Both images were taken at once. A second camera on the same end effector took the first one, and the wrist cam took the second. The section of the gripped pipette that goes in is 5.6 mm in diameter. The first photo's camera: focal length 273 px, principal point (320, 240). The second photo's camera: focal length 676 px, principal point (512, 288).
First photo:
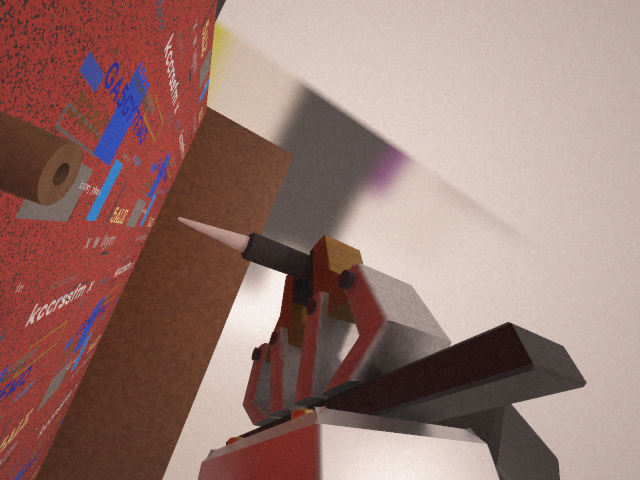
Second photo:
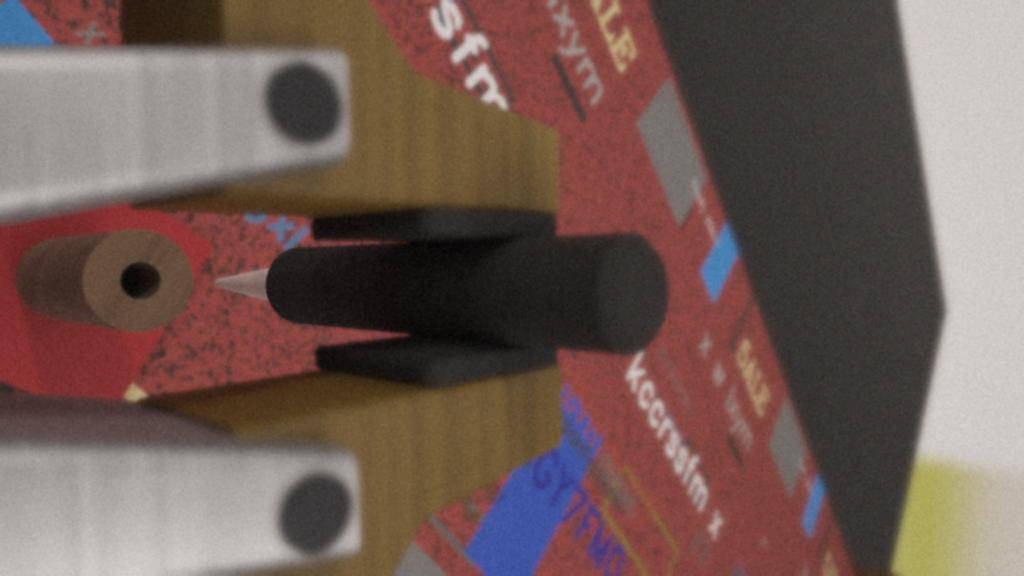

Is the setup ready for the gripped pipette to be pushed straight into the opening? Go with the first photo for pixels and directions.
Yes. It's lined up and straight, so push it straight in.
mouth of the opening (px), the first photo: (61, 174)
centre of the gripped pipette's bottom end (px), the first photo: (178, 218)
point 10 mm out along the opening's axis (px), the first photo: (106, 191)
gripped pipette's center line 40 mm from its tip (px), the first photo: (295, 263)
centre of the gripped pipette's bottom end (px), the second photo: (218, 283)
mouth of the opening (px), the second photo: (140, 280)
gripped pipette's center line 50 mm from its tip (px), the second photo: (461, 289)
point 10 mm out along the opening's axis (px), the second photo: (164, 281)
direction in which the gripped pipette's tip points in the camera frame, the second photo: [-0.75, -0.02, 0.67]
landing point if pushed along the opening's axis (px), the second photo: (142, 281)
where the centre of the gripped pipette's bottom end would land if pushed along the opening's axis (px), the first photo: (62, 174)
